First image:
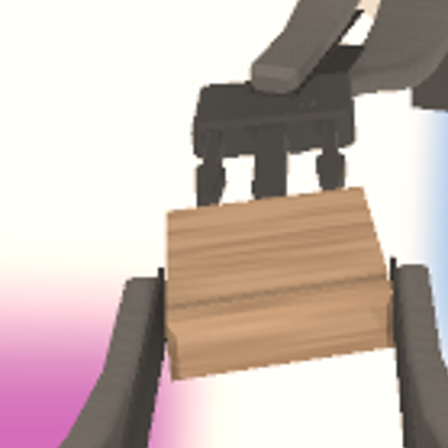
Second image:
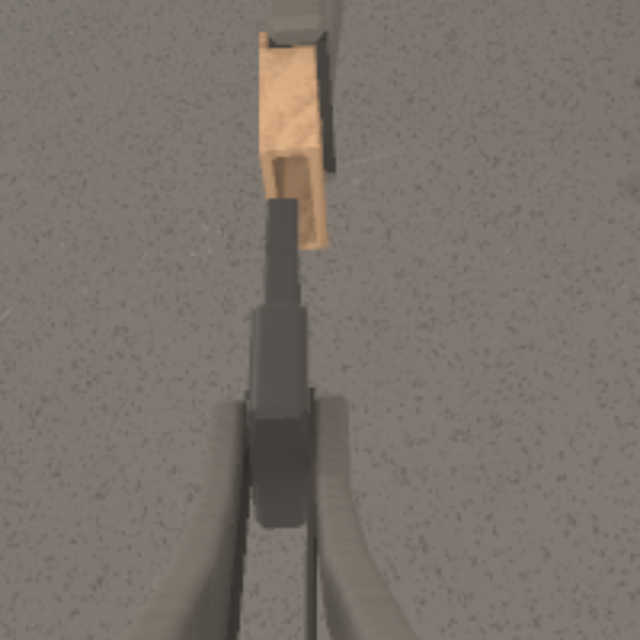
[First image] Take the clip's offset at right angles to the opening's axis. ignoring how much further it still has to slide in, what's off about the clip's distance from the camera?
it's too far
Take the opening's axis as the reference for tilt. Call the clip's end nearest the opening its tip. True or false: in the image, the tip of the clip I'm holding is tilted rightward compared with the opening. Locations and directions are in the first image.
False
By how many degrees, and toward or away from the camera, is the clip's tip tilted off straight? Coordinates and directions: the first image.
2.0 degrees, toward the camera.
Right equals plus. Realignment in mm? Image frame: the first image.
-1 mm
